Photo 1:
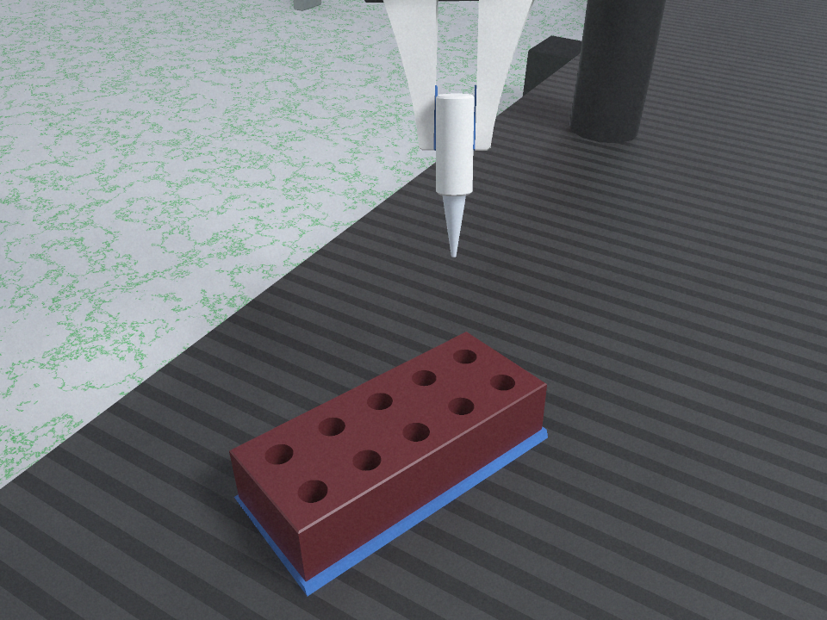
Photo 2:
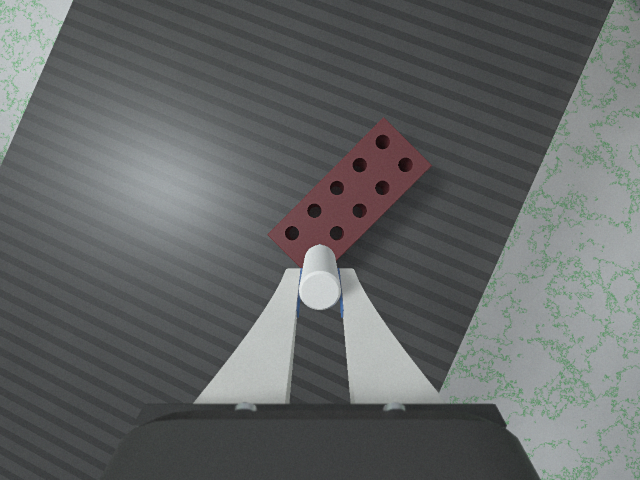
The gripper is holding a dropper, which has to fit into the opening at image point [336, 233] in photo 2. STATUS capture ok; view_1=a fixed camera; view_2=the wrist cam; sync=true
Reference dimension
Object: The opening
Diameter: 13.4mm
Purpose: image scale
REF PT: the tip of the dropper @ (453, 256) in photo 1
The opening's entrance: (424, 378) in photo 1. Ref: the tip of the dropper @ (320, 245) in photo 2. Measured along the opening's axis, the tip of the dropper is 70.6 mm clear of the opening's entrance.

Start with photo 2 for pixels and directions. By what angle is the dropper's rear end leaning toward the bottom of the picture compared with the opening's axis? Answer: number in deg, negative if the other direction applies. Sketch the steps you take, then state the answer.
Tip at (320, 245)
50 mm back along its center line: (320, 270)
If it were straight, that would be at (317, 249)
The difference has a component of 20.6 px toward the bottom of the picture
At about 2.01 px/mm, that's 20.6 / 2.01 = 10.2 mm
Its rear end leans asin(10.2 / 50) = 12° that way, so its tip points toward the top of the picture
Final answer: 12
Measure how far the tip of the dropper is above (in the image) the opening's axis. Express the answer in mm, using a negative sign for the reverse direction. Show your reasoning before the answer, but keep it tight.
Tip at (320, 245), opening at (336, 233)
Gap along the axis ≈ 70.6 mm
Pushed straight in, it lands at (321, 242)
Its miss has a component of 9.0 px toward the bottom of the picture
Scale that way ≈ 1.08 px/mm
Offset = 9.0 / 1.08 = 8.3 mm
Final answer: -8.3
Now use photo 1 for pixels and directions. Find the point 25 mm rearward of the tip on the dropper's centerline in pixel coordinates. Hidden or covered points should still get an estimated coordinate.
(454, 206)
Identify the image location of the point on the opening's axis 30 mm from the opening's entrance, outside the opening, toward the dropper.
(423, 332)
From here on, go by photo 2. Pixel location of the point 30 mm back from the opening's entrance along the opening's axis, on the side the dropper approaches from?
(338, 233)
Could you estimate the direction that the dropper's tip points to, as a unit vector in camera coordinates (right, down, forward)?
[0.00, -0.23, 0.97]
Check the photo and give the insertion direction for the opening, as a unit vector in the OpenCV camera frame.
[0.02, -0.02, 1.00]
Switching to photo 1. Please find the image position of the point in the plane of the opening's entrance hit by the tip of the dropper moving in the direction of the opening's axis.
(451, 369)
